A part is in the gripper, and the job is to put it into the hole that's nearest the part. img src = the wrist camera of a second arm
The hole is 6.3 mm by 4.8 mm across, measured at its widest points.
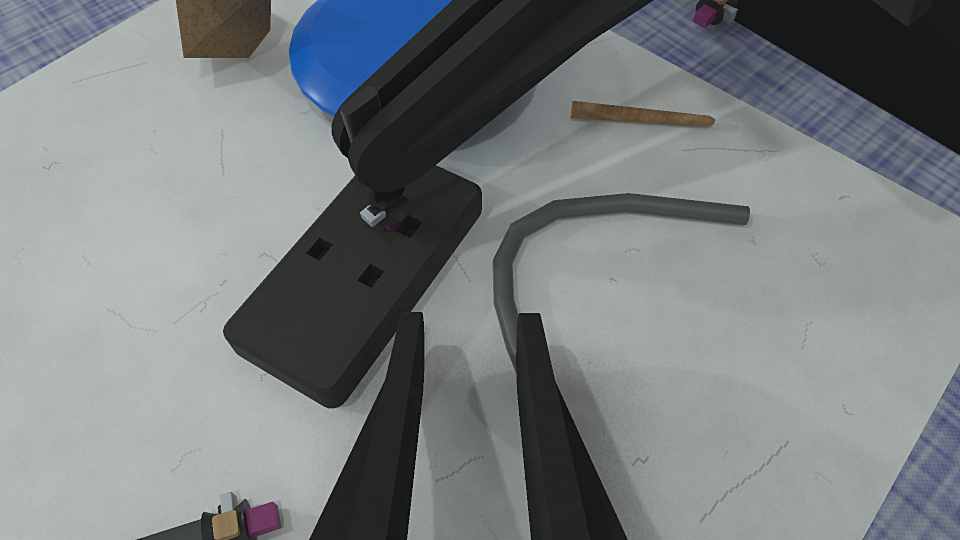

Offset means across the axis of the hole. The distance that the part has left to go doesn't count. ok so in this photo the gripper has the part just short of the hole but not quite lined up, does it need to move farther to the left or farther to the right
farther to the right
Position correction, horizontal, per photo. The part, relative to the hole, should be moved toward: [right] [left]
Right
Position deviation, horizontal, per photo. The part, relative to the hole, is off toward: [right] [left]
Left
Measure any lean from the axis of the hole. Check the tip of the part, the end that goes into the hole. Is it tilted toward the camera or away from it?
Away from it
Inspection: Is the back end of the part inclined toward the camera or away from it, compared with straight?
The back end is inclined 2° toward the camera.
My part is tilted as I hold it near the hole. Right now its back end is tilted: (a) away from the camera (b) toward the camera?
b
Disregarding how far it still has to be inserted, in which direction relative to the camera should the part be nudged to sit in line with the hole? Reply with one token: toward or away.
toward
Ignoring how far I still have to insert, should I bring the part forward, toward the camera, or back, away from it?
I should bring it forward.
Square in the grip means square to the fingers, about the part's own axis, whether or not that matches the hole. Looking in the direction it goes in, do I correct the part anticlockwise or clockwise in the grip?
clockwise
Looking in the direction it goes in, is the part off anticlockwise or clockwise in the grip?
anticlockwise
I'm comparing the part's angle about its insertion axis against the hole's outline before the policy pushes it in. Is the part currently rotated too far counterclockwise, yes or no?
No.
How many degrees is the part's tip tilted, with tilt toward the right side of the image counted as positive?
3°
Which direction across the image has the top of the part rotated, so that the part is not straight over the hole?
Left
